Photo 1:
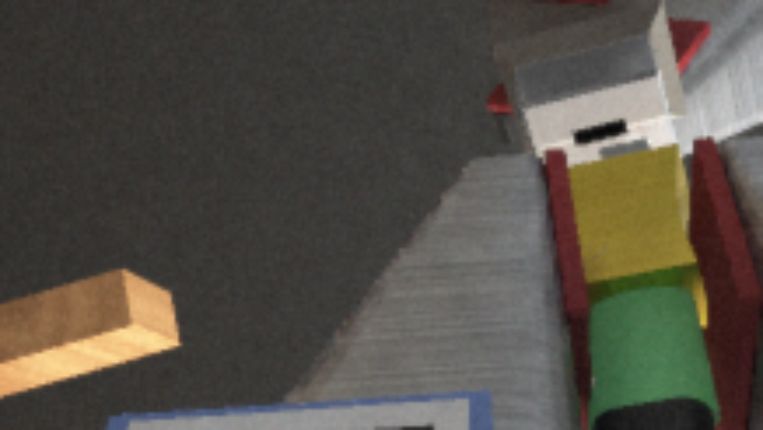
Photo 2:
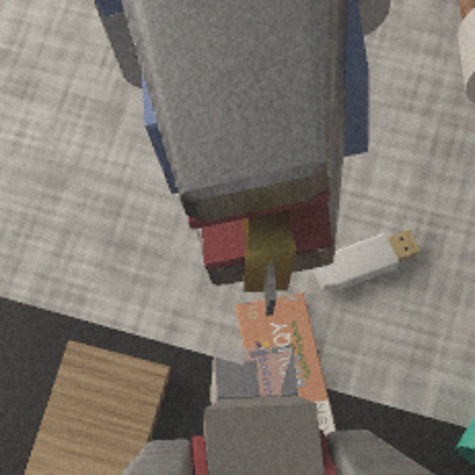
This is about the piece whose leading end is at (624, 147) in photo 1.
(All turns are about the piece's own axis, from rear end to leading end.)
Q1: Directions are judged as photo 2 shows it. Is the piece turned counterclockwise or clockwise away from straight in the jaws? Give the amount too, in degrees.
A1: clockwise, 12°
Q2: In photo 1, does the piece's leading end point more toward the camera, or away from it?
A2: away
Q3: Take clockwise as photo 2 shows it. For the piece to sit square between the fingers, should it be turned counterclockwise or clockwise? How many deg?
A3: counterclockwise, 12°
